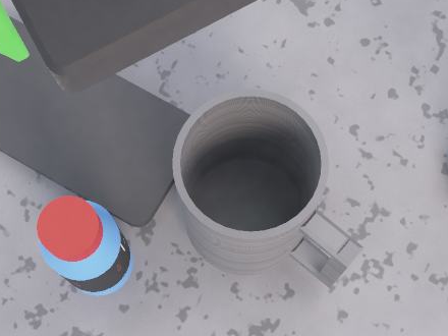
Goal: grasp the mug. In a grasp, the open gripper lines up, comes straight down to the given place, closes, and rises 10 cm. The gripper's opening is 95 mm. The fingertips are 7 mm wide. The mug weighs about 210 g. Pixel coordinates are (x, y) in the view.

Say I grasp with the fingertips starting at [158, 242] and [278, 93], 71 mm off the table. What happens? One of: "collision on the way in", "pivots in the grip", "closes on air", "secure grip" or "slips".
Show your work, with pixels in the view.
Way in: clear.
The fingers overlap it by 31 mm from their tips.
Width at the pads: 63 mm
Once gripped, the pads press on it about 20° from head-on.
Weight: about 210 g
Center of mass: [257, 202], 23 mm horizontally from the middle of where it's gripped
The pads can hold that.
Answer: secure grip
